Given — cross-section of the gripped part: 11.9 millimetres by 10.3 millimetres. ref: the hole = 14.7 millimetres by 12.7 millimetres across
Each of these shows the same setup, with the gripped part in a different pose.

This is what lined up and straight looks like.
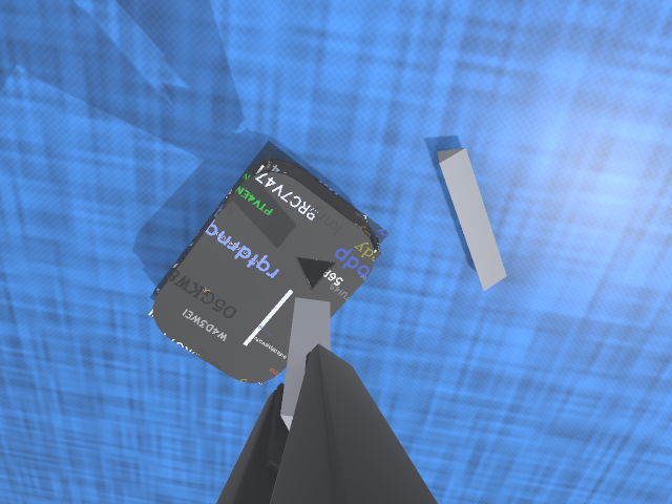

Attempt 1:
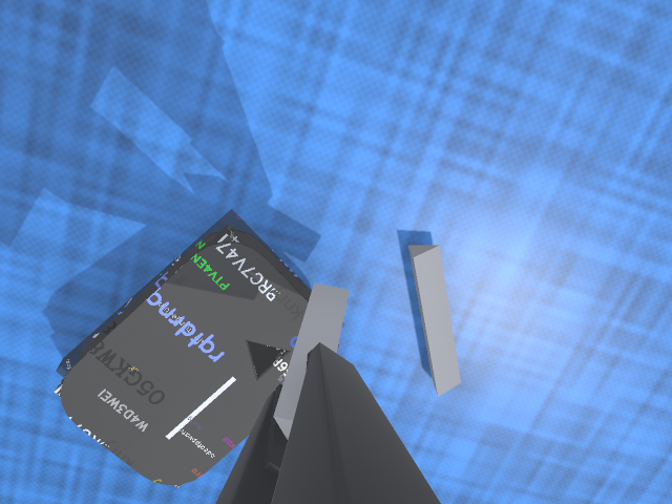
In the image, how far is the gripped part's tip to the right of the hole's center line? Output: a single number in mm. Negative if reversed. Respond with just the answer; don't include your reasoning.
26
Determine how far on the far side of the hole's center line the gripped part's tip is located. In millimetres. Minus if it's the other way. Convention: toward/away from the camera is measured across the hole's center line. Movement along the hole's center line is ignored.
-19
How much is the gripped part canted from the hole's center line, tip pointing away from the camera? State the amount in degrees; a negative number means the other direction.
-12
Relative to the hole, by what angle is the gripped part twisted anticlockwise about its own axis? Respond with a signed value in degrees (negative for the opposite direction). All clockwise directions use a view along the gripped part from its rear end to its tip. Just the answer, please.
11
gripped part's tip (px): [330, 294]

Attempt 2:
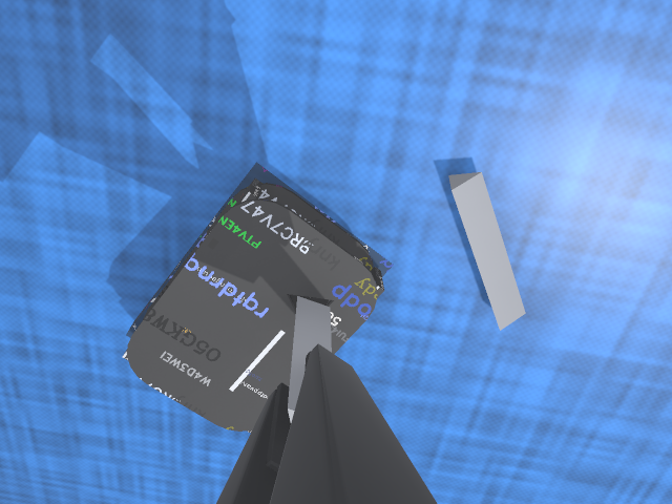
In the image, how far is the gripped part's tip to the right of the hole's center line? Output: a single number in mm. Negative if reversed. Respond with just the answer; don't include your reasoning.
1
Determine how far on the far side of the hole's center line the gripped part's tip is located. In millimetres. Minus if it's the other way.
-1
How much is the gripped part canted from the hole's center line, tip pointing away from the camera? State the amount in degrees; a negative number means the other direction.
1
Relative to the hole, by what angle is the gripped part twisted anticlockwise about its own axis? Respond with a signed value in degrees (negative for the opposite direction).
-13
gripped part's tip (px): [310, 309]

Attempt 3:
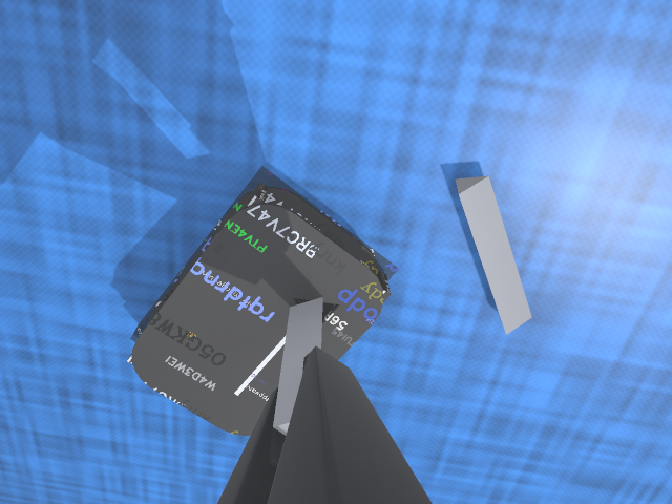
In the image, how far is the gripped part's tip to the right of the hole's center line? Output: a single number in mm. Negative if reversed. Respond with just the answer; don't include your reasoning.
-2
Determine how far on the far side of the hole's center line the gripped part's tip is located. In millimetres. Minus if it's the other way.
-1
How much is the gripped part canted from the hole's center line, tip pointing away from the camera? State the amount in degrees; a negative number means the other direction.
0
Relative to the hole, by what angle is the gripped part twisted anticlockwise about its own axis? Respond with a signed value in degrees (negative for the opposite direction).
27
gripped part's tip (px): [309, 310]

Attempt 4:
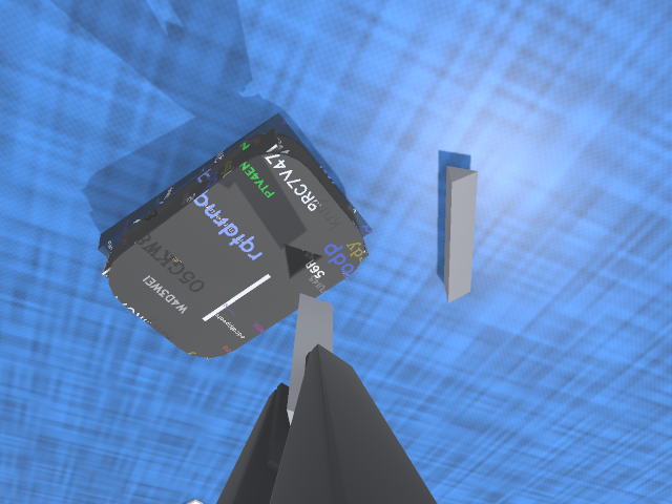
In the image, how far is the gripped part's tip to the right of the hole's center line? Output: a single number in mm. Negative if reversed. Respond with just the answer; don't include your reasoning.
2
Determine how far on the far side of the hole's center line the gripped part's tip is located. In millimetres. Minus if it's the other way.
4
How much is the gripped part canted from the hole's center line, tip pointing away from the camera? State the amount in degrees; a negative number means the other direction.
10
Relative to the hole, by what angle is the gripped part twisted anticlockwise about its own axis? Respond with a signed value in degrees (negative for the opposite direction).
2
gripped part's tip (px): [312, 307]

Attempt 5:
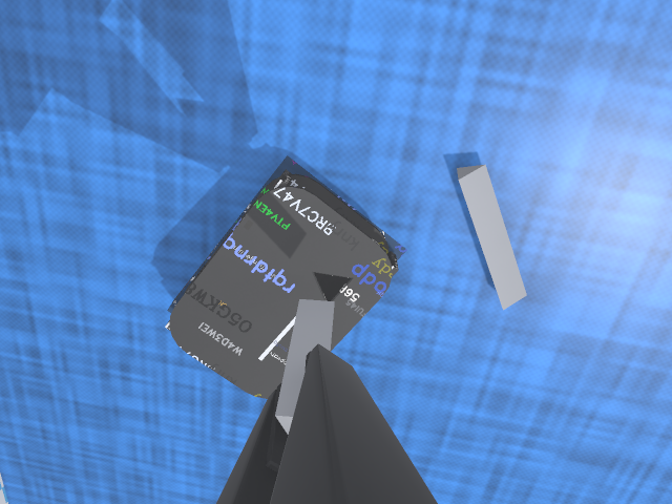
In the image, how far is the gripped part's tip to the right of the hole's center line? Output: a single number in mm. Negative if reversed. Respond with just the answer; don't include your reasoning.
-4
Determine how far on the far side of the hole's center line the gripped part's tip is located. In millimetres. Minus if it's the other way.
-3
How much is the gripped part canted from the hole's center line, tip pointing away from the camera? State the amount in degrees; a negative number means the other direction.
-1
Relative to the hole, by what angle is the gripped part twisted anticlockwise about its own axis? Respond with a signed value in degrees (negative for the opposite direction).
5
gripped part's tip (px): [316, 309]

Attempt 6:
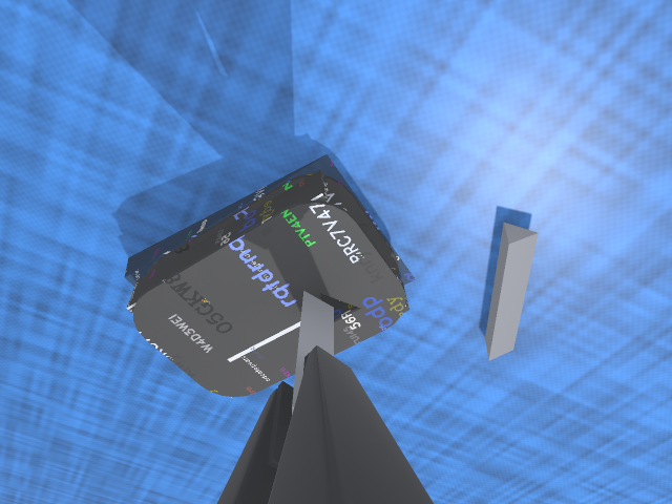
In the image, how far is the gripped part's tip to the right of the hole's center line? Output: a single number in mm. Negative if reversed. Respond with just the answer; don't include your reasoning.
-7
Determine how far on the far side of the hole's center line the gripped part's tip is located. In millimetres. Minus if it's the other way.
-3
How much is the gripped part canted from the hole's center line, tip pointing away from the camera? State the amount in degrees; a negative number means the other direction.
11
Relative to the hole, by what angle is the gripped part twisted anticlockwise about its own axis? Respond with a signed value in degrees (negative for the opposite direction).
-6
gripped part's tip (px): [313, 306]

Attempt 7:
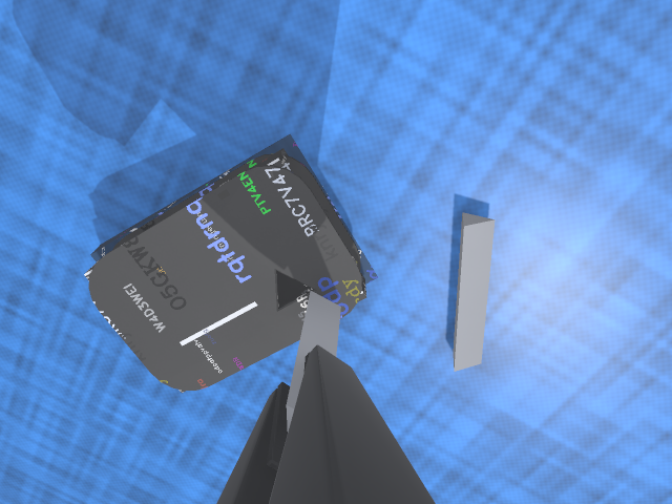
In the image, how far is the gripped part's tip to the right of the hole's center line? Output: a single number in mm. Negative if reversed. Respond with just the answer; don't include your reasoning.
11
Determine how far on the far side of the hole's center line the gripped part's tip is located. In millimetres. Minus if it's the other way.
3
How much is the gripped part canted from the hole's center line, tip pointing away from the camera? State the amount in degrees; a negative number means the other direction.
-2
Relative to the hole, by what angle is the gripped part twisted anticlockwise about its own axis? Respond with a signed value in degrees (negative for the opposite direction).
-1
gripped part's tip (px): [320, 306]
